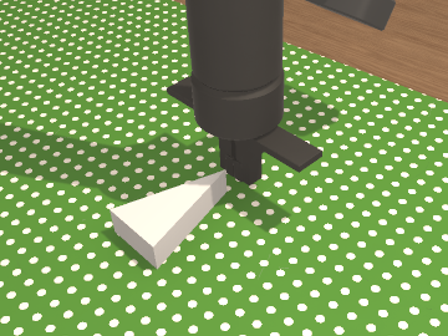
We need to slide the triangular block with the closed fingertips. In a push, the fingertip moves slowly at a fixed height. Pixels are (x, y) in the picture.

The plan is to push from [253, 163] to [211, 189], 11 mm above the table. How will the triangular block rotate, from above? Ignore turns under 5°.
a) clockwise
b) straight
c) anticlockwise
b
